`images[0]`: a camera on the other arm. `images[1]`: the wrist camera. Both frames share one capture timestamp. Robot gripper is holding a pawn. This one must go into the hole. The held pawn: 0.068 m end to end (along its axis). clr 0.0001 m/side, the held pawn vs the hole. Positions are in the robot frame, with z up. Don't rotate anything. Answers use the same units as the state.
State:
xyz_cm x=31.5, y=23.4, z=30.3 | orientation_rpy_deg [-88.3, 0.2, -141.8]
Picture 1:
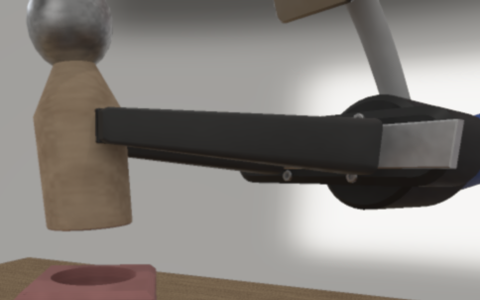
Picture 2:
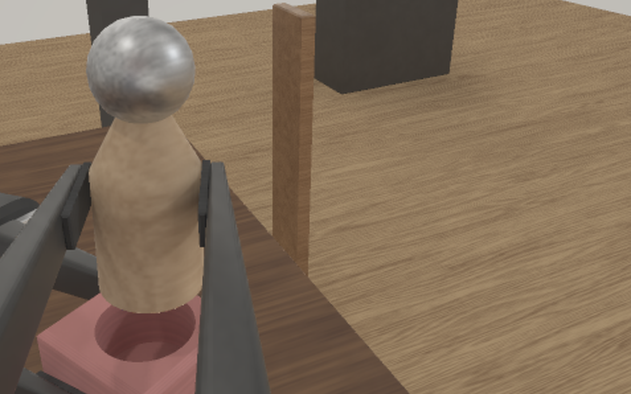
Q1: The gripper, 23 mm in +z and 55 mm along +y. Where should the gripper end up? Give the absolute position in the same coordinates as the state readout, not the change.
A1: x=31.5, y=28.9, z=32.6
